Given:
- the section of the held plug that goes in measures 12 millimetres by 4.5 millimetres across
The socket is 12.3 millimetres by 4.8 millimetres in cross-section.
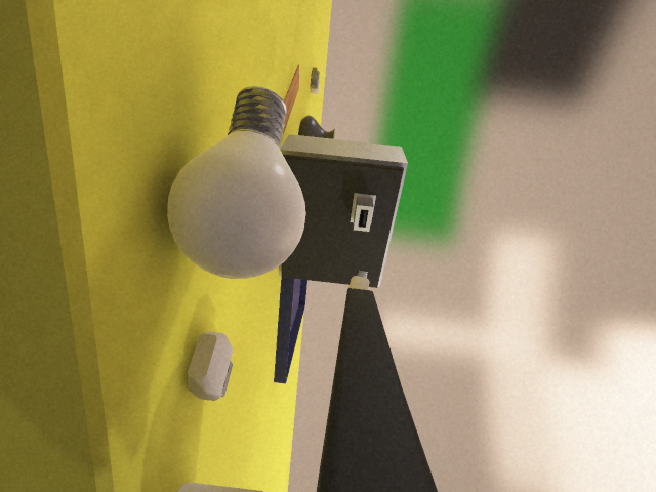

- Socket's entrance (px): (363, 218)
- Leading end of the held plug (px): (361, 281)
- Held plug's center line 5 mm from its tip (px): (359, 286)
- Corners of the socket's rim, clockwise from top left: (360, 209), (368, 210), (365, 227), (358, 226)
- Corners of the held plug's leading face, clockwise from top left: (358, 269), (367, 271), (363, 293), (354, 291)
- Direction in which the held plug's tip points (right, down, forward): [0.21, -0.38, 0.90]
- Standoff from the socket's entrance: 60.3 mm
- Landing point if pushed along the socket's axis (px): (359, 220)
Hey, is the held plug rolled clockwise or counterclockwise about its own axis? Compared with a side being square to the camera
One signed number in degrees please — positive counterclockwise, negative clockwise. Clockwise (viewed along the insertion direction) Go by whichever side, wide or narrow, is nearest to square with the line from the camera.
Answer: 4
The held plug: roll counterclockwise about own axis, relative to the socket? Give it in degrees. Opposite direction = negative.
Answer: 0
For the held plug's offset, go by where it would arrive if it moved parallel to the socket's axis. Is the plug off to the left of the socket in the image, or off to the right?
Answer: It's off to the left.
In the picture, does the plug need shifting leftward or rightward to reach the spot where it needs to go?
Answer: It needs shifting rightward.
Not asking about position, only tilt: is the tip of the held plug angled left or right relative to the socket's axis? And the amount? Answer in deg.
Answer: Right, 7°
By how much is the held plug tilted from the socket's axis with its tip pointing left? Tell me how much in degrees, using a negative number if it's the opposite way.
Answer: -7
